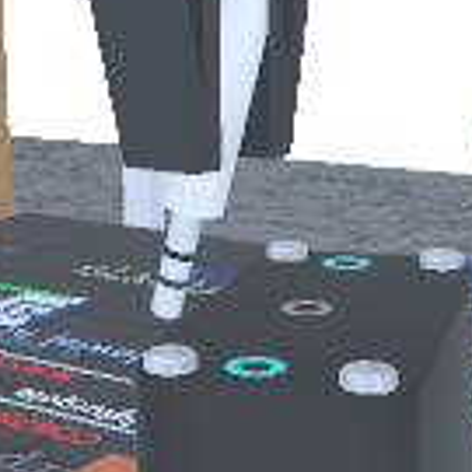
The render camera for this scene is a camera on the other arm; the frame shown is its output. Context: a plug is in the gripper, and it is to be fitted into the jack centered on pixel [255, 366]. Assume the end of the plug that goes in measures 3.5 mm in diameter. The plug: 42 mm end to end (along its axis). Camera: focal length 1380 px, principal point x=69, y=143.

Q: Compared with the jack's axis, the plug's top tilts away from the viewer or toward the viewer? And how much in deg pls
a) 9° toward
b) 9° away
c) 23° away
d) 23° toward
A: a

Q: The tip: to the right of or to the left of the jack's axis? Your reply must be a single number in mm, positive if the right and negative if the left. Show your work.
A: Tip at x=164, y=314, jack at x=255, y=366
Gap along the axis ≈ 6.3 mm
Pushed straight in, it lands at x=166, y=367
Its miss has a component of 89.1 px to the left
Scale that way ≈ 8.55 px/mm
Offset = 89.1 / 8.55 = 10.4 mm
=> -10.4

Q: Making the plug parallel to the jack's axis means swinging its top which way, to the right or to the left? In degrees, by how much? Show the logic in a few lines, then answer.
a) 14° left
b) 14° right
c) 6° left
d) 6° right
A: Tip at x=164, y=314
30 mm back along its center line: x=221, y=72
If it were straight, that would be at x=157, y=59
The difference has a component of 64.4 px to the right
At about 8.94 px/mm, that's 64.4 / 8.94 = 7.2 mm
Its top leans asin(7.2 / 30) = 14° that way, so its tip points to the left
=> a

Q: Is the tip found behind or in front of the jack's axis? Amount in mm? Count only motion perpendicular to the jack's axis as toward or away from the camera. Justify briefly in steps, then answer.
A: Tip at x=164, y=314, jack at x=255, y=366
Gap along the axis ≈ 6.3 mm
Pushed straight in, it lands at x=166, y=367
Its miss has a component of 0.6 px away from the viewer
Scale that way ≈ 2.67 px/mm
Offset = 0.6 / 2.67 = 0.2 mm
=> 0.2 mm behind

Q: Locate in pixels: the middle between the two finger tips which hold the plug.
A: x=208, y=160

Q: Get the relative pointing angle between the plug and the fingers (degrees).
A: 17

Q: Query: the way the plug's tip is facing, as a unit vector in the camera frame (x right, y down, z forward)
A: [-0.19, 0.93, 0.31]

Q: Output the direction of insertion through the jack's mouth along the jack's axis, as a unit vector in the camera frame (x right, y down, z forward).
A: [0.04, 0.99, 0.15]

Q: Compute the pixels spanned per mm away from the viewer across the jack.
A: 2.7

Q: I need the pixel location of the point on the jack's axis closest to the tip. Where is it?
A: x=254, y=314
